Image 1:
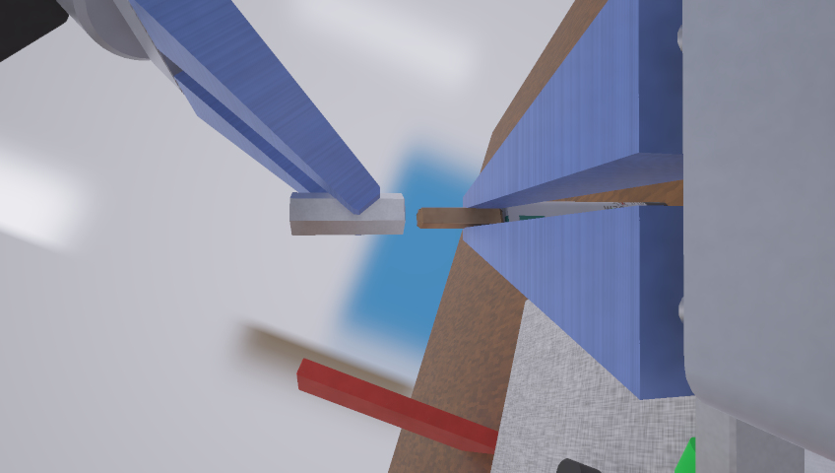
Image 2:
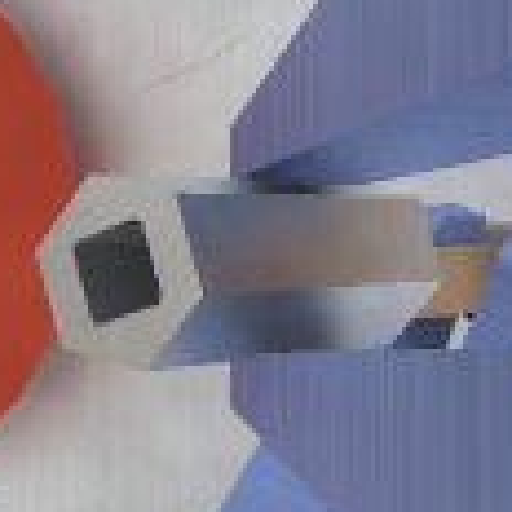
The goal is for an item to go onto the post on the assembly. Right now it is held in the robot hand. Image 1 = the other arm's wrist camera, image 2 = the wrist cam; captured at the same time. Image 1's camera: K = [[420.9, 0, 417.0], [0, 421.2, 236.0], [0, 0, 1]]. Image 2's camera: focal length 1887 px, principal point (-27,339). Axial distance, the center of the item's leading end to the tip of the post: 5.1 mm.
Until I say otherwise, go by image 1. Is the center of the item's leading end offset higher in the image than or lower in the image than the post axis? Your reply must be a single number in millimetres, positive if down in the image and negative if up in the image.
-1.6
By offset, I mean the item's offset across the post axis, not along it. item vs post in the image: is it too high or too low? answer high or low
high
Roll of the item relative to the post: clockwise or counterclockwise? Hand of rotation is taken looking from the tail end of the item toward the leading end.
counterclockwise
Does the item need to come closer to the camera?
Yes.
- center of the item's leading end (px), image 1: (402,213)
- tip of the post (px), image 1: (417,218)
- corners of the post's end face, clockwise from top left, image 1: (418,208), (419,222), (416,226), (416,213)
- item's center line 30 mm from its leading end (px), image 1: (319,213)
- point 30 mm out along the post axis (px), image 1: (334,217)
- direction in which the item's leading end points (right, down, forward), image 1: [0.98, -0.01, 0.17]
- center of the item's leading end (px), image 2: (367,262)
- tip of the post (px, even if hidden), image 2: (367,284)
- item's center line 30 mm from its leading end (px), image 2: (187,269)
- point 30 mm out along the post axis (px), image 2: (195,295)
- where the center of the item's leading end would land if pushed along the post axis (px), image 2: (393,261)
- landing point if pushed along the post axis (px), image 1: (416,213)
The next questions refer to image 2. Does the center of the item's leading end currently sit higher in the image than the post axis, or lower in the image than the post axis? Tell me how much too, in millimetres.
higher, 2.1 mm
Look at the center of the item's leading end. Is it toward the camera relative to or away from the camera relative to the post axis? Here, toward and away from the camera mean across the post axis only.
toward
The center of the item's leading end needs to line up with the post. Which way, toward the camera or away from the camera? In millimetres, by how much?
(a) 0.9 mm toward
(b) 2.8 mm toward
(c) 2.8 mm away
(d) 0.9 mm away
c
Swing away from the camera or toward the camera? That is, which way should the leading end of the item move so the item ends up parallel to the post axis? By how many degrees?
0°
